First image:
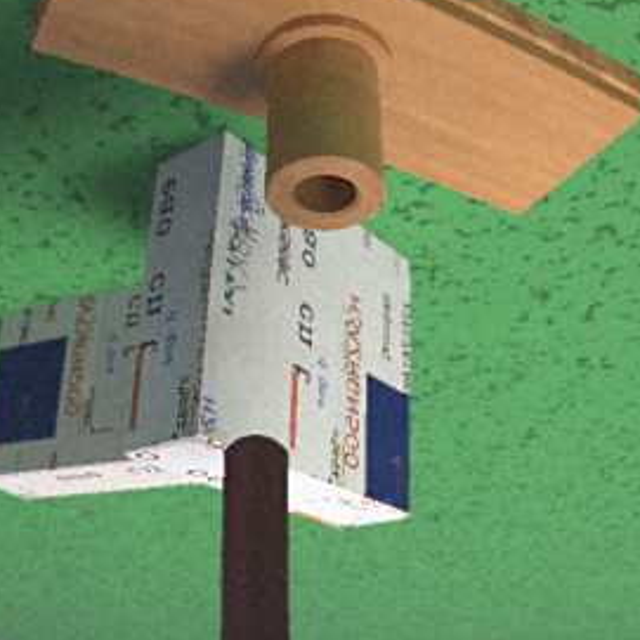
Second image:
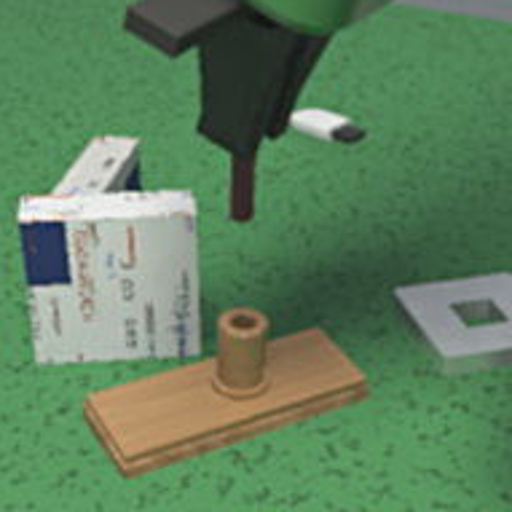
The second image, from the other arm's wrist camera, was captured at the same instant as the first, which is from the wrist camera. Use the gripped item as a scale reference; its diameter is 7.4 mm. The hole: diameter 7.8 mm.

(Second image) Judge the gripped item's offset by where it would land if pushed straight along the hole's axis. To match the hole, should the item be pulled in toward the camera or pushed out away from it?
Pulled in

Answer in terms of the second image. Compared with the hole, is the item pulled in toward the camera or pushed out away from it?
Pushed out

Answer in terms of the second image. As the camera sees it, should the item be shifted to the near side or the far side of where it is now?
the near side

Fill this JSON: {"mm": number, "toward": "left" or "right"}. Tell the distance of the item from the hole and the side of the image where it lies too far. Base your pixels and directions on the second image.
{"mm": 1.8, "toward": "left"}

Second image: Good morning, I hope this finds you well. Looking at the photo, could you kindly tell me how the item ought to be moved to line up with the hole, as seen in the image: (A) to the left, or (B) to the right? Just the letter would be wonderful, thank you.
B
